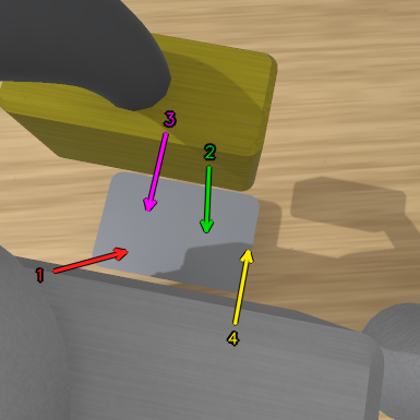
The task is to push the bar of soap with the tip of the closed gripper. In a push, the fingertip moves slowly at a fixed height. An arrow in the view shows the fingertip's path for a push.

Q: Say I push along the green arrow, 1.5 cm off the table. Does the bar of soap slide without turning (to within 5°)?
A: No
